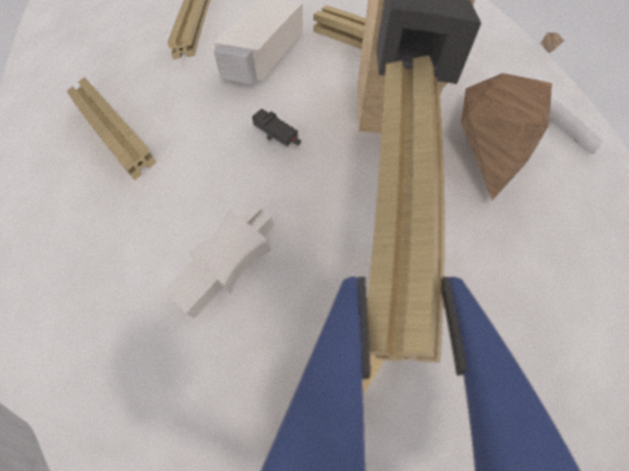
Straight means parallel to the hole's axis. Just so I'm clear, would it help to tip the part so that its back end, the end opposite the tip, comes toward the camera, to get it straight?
No
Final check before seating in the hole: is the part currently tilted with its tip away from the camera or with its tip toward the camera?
It is tilted with its tip 2° away from the camera.
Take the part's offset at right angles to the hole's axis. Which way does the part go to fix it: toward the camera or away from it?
Toward the camera, 7.0 mm.
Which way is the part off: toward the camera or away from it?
Away from the camera, 7.0 mm.
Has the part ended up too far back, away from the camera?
Yes
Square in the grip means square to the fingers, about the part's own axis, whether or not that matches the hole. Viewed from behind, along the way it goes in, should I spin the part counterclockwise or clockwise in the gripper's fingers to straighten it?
clockwise
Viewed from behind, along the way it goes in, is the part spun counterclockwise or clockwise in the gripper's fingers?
counterclockwise
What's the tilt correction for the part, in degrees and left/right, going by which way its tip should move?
6° left
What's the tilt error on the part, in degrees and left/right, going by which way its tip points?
6° right
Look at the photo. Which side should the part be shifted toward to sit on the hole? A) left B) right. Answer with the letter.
B
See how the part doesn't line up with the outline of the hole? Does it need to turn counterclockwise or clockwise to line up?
clockwise
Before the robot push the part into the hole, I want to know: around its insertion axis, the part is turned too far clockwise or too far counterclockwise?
Too far counterclockwise
